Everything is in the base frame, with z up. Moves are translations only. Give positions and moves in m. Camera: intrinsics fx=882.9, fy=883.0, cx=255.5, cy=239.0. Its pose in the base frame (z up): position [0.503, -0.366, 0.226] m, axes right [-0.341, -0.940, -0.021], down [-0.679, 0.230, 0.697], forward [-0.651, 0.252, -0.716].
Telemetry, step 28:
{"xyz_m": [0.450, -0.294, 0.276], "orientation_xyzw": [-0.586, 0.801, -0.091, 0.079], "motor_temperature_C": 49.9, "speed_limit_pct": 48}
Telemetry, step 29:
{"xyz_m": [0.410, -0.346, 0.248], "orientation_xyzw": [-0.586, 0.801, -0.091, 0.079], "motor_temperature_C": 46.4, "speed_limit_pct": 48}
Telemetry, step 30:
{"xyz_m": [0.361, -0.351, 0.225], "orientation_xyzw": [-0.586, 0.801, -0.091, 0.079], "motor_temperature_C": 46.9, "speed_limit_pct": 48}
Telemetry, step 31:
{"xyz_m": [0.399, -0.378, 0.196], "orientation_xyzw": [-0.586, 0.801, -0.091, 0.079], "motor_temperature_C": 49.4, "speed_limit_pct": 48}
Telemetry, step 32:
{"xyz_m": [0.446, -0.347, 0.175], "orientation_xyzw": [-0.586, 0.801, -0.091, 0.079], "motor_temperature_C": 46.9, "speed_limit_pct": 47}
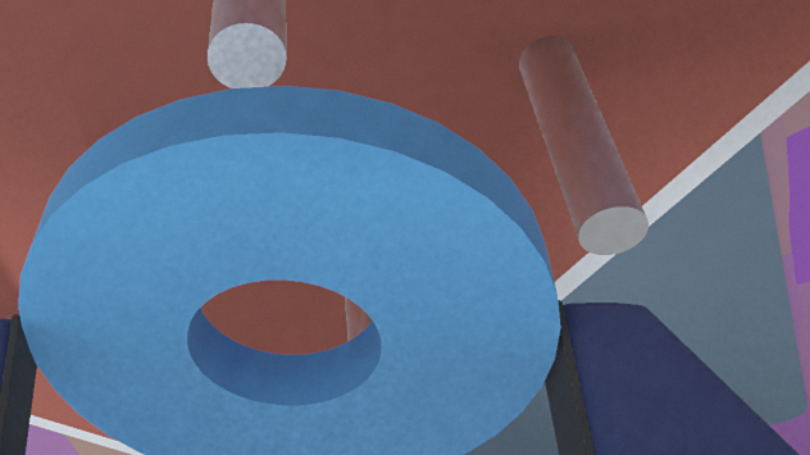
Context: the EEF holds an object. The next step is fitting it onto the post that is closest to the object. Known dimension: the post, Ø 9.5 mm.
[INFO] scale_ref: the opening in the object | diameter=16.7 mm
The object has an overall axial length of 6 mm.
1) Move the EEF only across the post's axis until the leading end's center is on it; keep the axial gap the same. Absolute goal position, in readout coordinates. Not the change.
[0.449, -0.343, 0.175]
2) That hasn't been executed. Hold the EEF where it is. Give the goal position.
[0.446, -0.347, 0.175]
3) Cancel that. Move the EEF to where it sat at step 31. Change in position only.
[-0.047, -0.031, 0.021]
